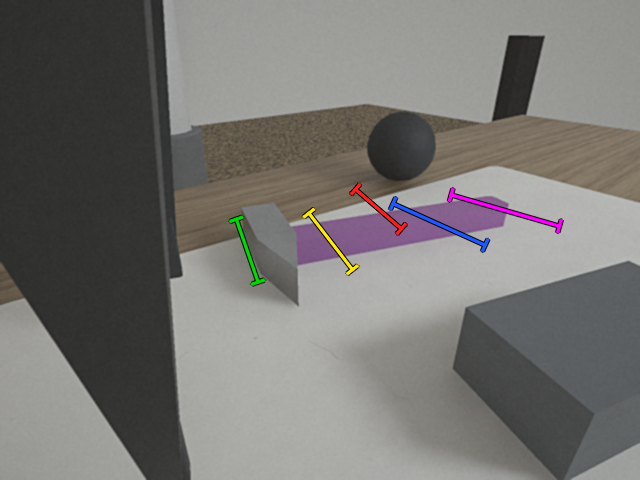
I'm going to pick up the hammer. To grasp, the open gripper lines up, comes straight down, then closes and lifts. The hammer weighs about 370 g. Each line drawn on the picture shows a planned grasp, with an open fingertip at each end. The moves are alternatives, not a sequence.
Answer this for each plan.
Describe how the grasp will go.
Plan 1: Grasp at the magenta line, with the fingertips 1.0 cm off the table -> It slips out as the fingers close.
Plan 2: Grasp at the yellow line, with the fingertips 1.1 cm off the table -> It's held firmly, and lifts cleanly.
